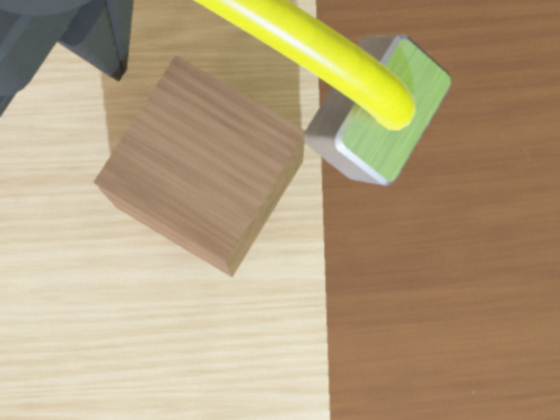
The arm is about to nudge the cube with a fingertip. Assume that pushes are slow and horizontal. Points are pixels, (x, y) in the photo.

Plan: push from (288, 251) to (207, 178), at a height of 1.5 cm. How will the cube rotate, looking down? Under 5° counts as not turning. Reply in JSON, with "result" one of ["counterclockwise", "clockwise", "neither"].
{"result": "neither"}
